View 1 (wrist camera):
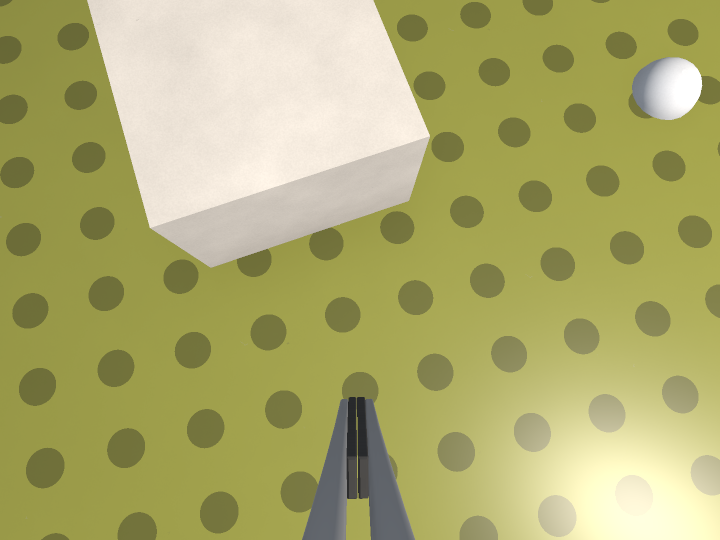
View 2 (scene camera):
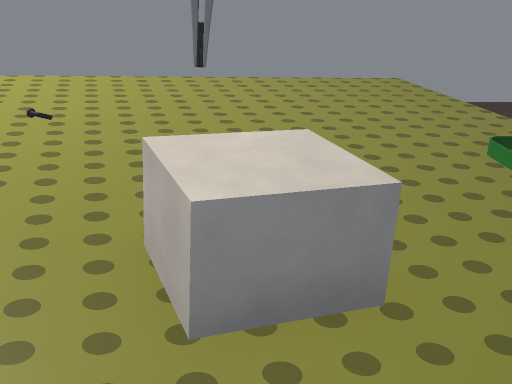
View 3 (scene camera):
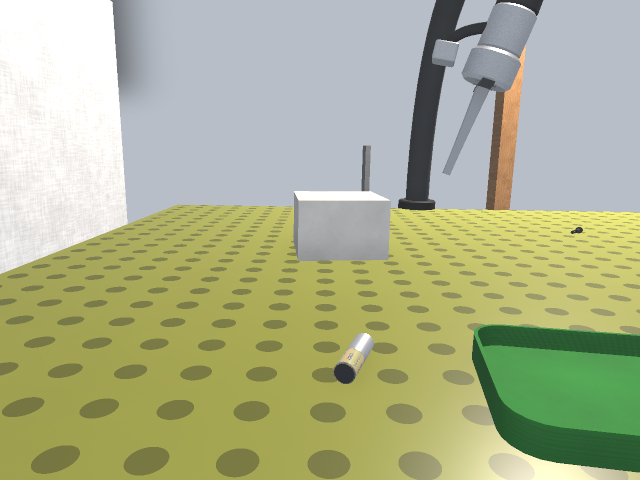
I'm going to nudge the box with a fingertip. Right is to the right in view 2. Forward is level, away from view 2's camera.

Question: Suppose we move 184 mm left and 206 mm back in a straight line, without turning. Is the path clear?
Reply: Yes.
